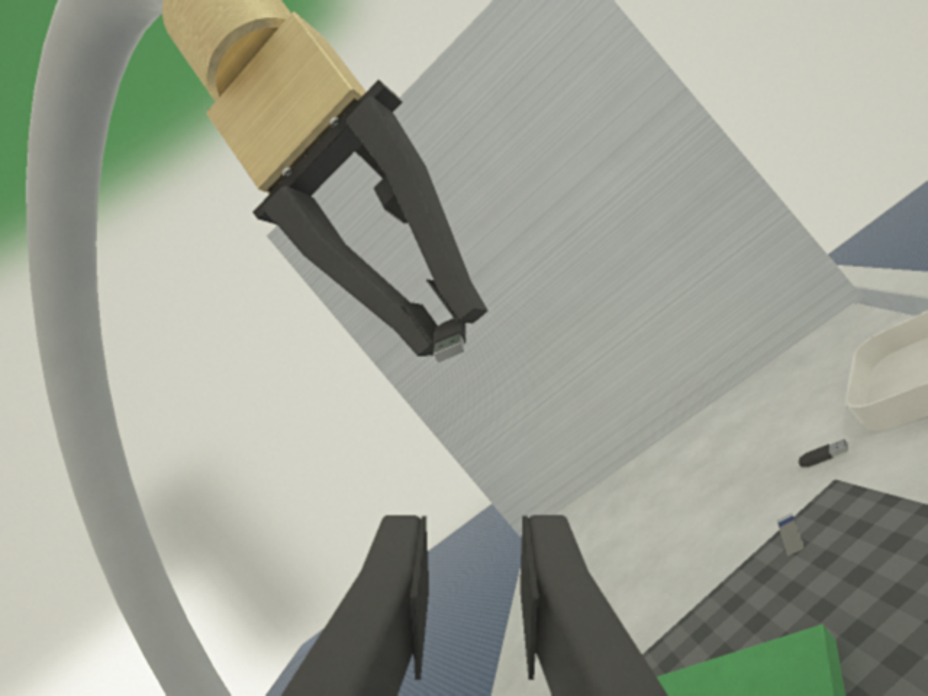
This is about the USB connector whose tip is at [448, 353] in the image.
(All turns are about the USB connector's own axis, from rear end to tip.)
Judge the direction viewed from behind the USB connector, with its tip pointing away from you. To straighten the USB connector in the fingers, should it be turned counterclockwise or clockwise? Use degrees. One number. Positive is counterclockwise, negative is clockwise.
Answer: -18

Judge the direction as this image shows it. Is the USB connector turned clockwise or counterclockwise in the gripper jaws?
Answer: Clockwise

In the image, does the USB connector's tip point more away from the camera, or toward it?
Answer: Toward

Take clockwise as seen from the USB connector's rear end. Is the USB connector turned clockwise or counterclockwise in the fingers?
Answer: Counterclockwise
